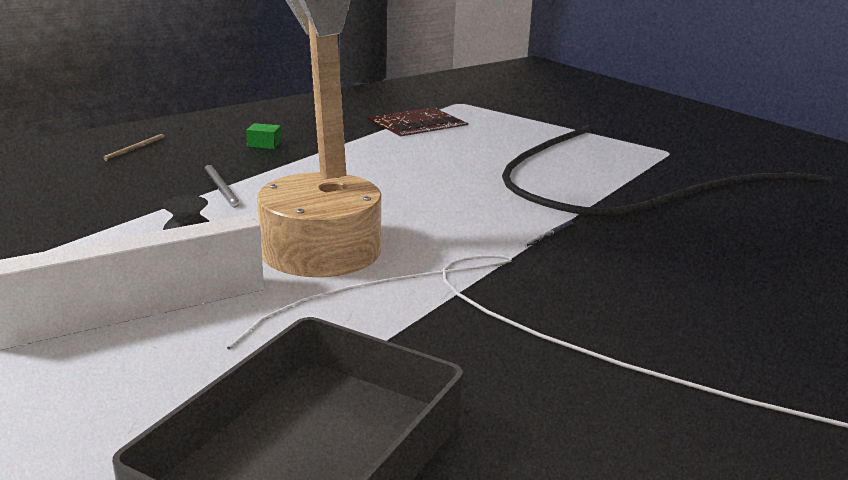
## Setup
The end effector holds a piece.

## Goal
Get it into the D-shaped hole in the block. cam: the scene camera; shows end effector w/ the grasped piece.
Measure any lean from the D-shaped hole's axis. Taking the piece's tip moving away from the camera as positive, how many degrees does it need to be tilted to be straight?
6°

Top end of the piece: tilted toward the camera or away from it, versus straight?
Away

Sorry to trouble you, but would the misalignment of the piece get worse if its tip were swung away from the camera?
No

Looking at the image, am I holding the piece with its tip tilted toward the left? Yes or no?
No

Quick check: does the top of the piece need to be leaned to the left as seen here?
No.
